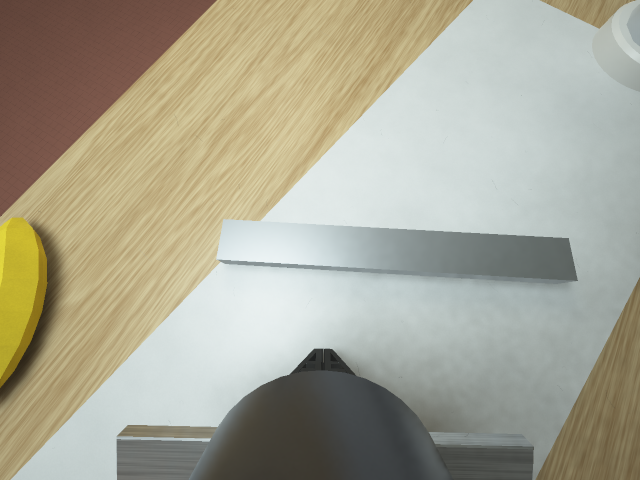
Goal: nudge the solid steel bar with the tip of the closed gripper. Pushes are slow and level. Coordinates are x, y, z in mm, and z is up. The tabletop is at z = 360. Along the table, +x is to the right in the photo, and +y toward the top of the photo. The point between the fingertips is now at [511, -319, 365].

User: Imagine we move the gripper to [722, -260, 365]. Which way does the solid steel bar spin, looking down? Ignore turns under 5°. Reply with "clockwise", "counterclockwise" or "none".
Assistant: none
